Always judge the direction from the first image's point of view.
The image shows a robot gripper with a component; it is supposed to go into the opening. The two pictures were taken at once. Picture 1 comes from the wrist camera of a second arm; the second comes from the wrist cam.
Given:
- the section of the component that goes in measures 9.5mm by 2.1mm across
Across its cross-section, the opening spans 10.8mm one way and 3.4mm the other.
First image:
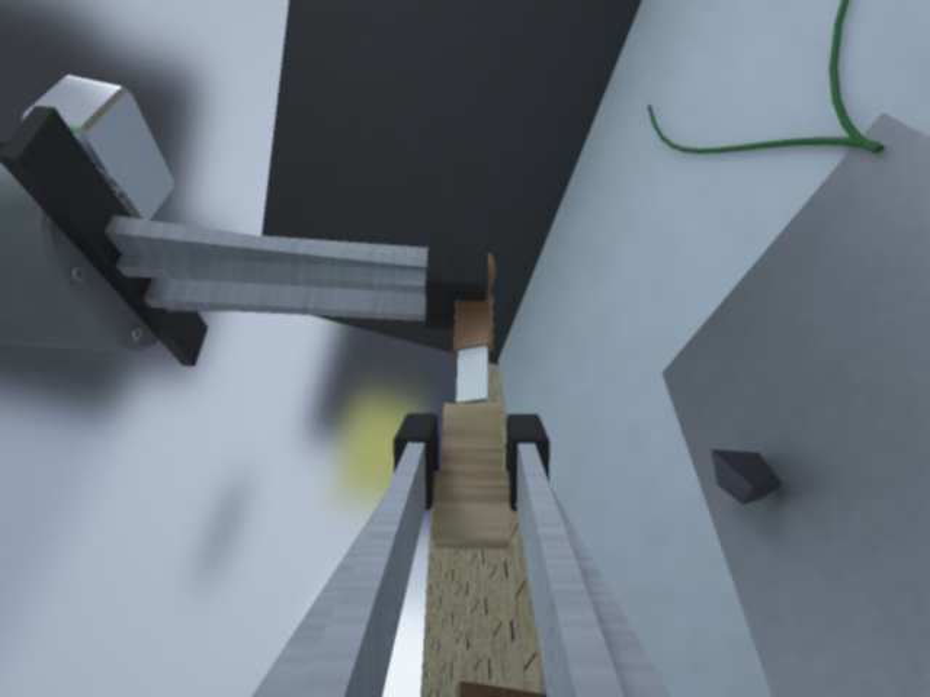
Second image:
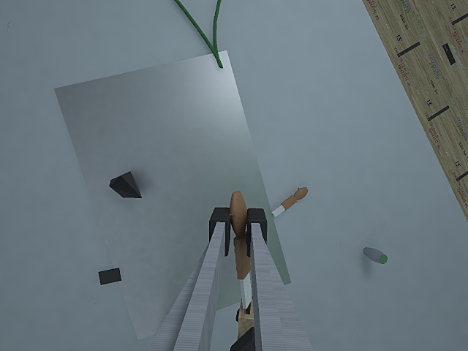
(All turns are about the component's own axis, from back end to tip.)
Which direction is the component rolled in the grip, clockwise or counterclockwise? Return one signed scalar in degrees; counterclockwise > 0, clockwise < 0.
22.7
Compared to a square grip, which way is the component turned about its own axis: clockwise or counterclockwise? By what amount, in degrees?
counterclockwise, 22.7°
